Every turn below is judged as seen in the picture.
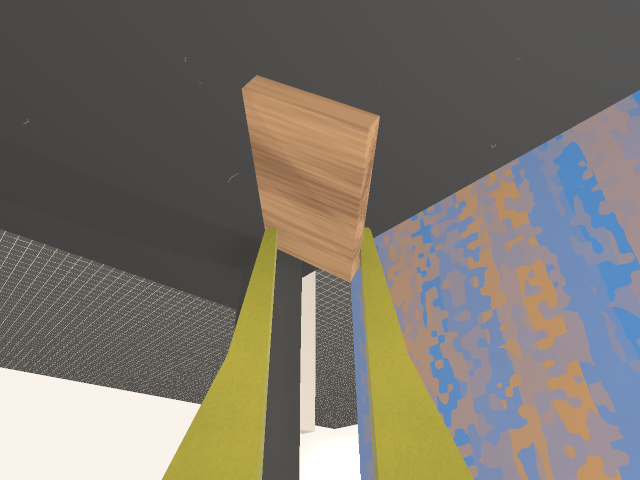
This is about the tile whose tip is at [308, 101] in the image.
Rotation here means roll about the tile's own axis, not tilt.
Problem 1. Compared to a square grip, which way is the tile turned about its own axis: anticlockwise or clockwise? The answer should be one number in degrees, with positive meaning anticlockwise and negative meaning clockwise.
-29
